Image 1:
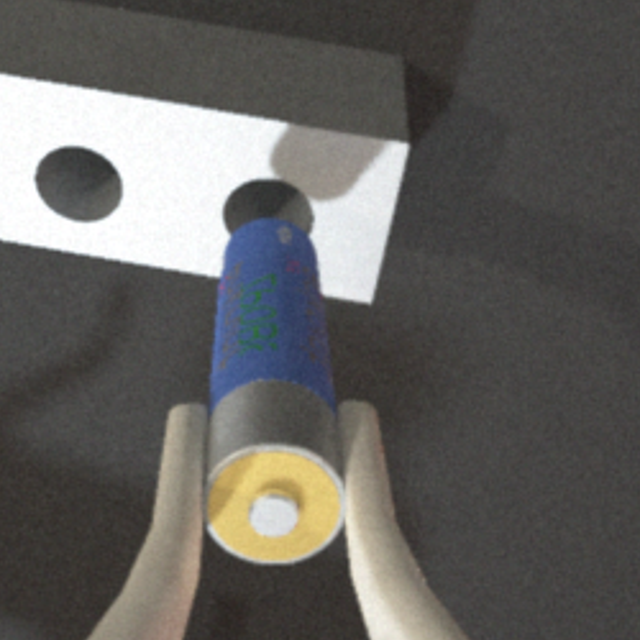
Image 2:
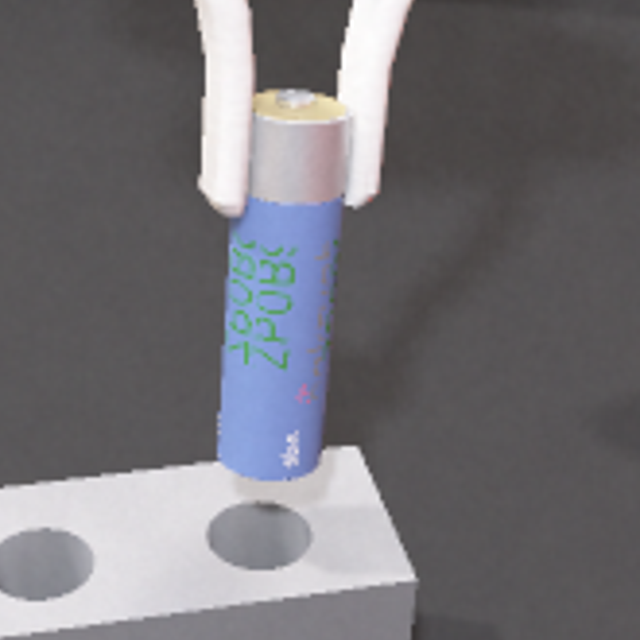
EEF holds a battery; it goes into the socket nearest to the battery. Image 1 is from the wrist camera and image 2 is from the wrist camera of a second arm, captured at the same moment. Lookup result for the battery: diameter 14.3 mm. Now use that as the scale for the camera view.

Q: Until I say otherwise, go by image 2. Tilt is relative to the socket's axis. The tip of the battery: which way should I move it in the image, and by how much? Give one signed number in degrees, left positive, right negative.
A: -2°
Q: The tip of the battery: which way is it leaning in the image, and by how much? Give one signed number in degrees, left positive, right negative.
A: 2°
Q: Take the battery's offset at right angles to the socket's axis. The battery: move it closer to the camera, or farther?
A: Closer
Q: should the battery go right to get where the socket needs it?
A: no
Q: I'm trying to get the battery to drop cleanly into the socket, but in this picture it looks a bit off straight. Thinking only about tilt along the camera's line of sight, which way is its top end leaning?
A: Away from the camera
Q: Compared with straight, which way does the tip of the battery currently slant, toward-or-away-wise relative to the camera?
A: Toward the camera
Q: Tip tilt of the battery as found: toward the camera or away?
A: As found, the tip is tilted 10° toward the camera.
